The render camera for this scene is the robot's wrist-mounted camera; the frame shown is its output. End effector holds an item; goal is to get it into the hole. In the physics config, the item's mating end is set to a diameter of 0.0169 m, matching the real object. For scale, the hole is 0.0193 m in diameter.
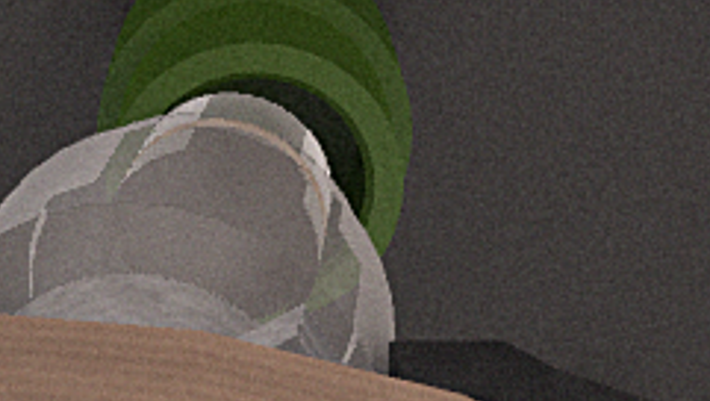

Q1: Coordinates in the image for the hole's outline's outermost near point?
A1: (256, 80)
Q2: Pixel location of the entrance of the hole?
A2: (254, 188)
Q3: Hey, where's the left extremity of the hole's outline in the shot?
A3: (143, 187)
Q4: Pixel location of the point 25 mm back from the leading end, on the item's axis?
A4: (190, 300)
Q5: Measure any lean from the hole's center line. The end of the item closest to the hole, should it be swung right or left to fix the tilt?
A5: It should be swung left.
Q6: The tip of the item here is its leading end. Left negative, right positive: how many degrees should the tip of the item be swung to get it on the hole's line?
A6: -6°
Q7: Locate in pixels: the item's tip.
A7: (233, 186)
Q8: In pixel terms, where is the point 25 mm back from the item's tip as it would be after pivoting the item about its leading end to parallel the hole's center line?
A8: (229, 310)
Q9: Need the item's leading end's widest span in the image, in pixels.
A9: 187 px
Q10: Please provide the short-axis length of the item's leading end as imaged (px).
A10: 175 px
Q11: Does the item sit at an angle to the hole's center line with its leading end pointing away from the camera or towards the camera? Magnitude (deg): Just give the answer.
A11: Away, 1°
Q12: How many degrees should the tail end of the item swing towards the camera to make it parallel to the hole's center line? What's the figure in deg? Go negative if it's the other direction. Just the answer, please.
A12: -1
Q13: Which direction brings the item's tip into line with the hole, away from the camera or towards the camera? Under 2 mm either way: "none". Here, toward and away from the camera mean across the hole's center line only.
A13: none
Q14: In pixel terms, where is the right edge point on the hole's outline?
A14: (366, 190)
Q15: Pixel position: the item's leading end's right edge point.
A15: (327, 191)
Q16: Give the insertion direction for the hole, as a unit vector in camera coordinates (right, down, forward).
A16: [0.00, -0.45, 0.89]
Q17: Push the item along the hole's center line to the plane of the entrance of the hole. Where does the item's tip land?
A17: (233, 182)
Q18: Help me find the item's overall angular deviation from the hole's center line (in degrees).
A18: 7°
